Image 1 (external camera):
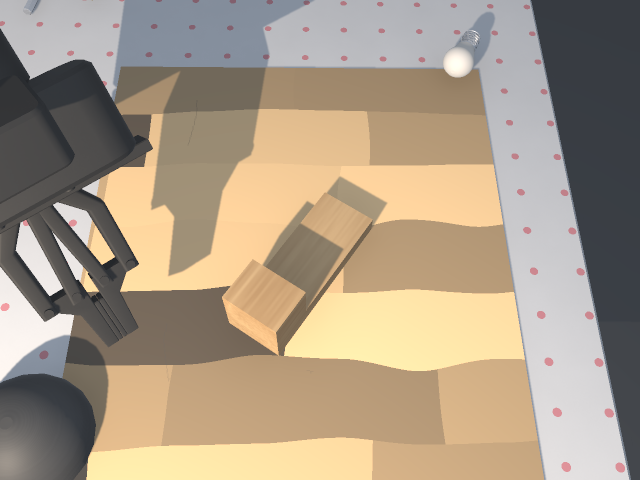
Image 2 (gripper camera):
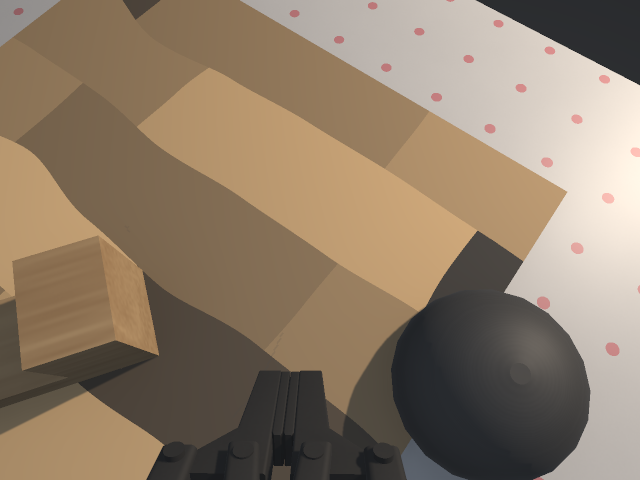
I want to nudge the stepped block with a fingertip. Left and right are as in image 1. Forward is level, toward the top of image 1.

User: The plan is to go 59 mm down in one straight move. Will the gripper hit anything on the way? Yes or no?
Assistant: Yes
